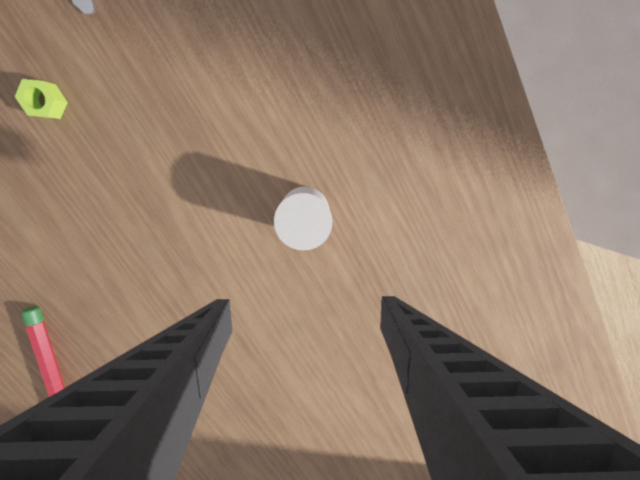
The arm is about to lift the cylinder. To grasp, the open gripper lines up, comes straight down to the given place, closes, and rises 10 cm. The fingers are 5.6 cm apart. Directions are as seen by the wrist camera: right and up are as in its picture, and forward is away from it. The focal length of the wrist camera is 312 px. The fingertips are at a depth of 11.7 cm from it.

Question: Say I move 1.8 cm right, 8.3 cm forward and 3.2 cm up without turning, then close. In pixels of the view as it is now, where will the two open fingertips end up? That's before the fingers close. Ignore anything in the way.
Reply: [296, 233] and [383, 232]

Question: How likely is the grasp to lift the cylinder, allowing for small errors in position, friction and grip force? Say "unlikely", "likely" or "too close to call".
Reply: unlikely

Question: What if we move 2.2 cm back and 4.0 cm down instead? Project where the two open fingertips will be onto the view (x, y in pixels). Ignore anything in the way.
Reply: [211, 463] and [394, 458]

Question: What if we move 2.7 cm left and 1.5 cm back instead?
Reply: [135, 326] and [307, 322]

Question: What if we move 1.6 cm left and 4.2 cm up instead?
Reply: [188, 203] and [338, 201]

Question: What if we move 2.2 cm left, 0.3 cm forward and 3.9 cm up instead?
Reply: [176, 210] and [322, 208]

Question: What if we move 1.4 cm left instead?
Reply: [195, 315] and [344, 312]

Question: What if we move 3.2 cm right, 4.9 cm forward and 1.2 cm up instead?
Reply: [317, 269] and [422, 267]

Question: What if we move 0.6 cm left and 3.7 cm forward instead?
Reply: [240, 297] and [353, 295]
